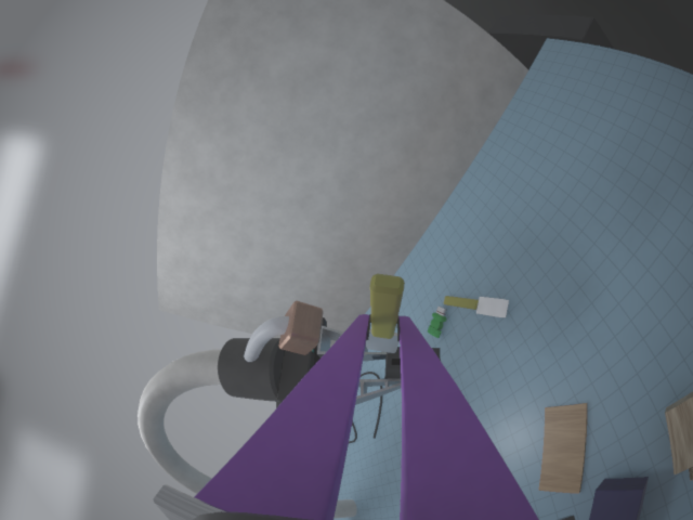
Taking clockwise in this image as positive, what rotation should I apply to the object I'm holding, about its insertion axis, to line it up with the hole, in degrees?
-6°
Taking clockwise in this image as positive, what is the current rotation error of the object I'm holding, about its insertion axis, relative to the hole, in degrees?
+6°
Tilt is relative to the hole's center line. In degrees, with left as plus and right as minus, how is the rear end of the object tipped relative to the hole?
-2°
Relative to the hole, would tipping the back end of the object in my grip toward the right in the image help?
No
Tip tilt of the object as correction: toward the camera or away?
As correction, the tip should be tilted 8° toward the camera.
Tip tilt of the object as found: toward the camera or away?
As found, the tip is tilted 8° away from the camera.
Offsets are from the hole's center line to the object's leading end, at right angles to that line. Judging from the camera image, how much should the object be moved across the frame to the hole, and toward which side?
23 mm toward the right
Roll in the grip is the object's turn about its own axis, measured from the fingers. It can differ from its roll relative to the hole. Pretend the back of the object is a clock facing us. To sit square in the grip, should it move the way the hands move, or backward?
It should move backward, 6°.
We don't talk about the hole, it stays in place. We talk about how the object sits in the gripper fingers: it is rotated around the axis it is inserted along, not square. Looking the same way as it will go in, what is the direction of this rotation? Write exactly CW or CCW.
CW
